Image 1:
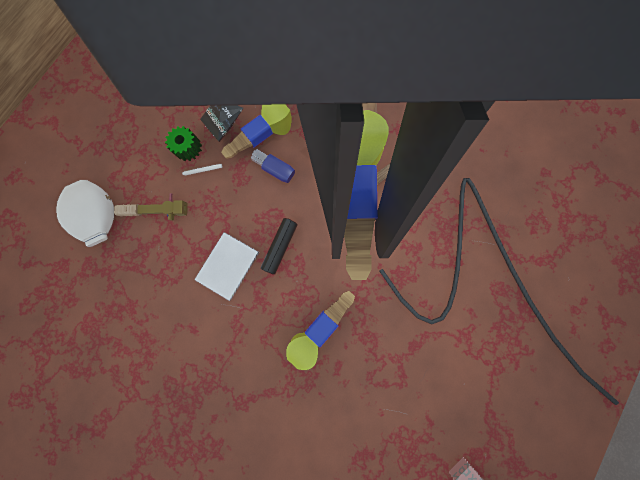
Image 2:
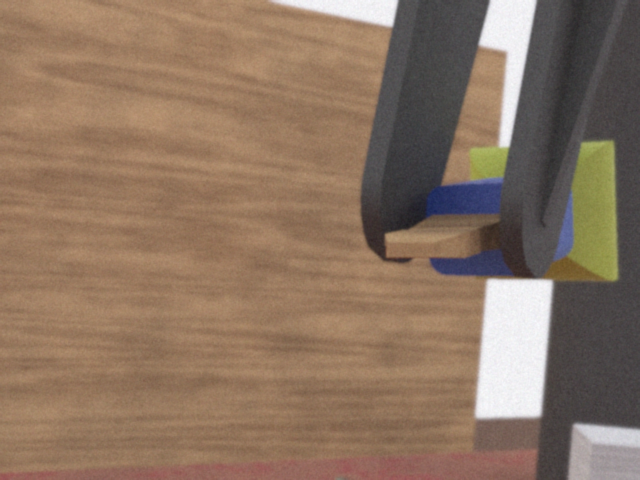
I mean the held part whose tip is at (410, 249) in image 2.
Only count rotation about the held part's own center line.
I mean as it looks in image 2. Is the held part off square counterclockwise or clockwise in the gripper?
Counterclockwise
